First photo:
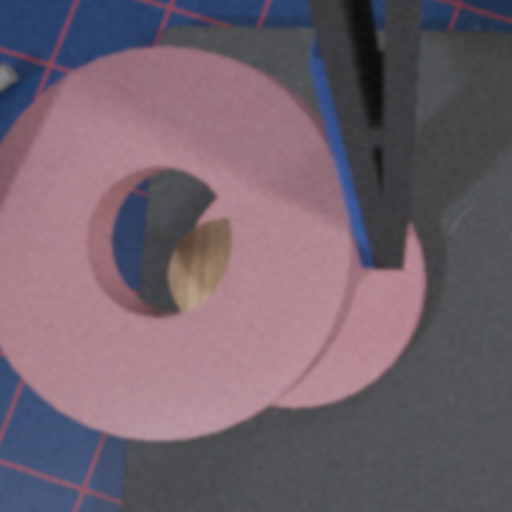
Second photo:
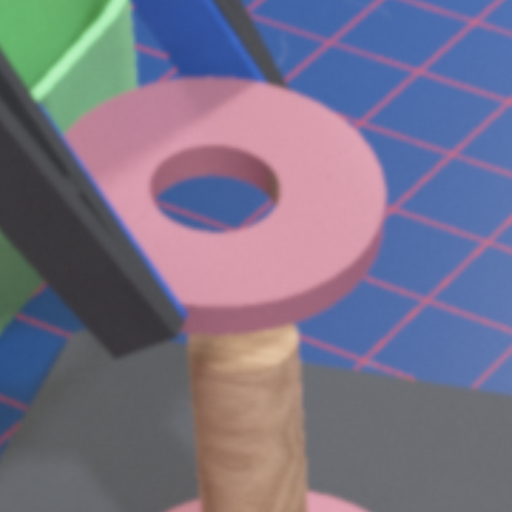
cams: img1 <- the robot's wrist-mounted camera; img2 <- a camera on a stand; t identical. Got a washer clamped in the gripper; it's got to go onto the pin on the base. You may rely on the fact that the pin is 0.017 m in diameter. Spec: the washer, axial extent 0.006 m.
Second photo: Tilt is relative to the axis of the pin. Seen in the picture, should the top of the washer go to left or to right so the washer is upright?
left

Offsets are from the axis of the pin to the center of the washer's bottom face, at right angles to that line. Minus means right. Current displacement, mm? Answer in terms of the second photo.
3.0 mm

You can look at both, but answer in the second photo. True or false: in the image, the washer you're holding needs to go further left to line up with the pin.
False

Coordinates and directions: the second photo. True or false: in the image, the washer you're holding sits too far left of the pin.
True

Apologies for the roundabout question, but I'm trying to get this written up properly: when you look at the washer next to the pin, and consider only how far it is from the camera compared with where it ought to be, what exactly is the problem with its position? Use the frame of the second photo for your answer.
It's too far from the camera

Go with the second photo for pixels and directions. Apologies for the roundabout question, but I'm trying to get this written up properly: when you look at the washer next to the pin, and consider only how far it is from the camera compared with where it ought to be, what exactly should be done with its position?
Move it closer to the camera

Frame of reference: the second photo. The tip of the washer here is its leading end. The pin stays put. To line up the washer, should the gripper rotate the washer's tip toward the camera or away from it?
Rotate the tip 7° toward the camera.

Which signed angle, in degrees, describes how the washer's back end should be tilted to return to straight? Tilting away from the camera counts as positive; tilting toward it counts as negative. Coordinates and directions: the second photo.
+7°

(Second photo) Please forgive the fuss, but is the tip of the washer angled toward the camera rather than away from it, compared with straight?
No
